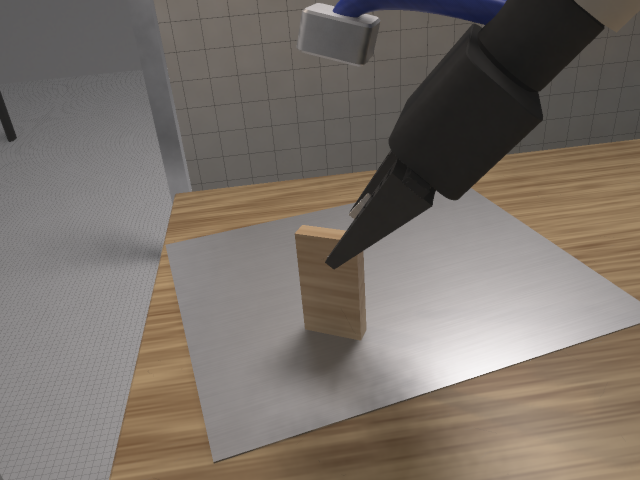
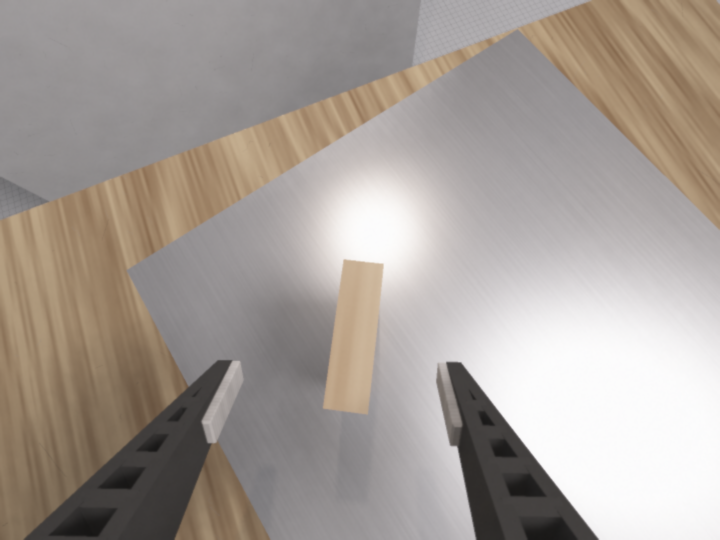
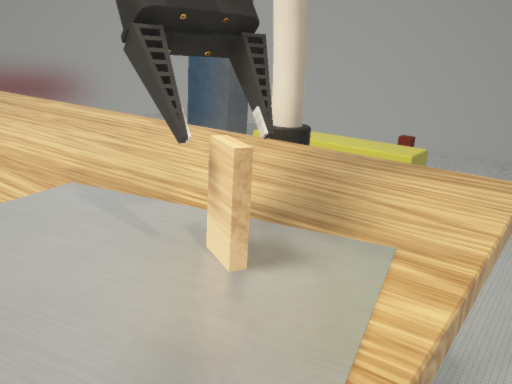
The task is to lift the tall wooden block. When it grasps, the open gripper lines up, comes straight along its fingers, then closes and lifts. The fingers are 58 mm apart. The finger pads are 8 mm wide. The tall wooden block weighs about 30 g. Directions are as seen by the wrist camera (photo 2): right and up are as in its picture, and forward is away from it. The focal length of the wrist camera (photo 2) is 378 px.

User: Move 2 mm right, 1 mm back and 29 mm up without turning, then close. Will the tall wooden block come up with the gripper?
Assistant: No.

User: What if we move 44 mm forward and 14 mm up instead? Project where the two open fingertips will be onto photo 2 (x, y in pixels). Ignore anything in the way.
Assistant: [275, 307] and [414, 308]

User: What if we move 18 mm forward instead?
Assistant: [258, 356] and [426, 357]

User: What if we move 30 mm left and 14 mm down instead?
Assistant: [143, 417] and [336, 419]

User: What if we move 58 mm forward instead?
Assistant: [282, 335] and [410, 336]

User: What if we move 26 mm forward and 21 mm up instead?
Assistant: [264, 294] and [422, 295]

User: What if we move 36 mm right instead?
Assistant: [361, 370] and [557, 371]
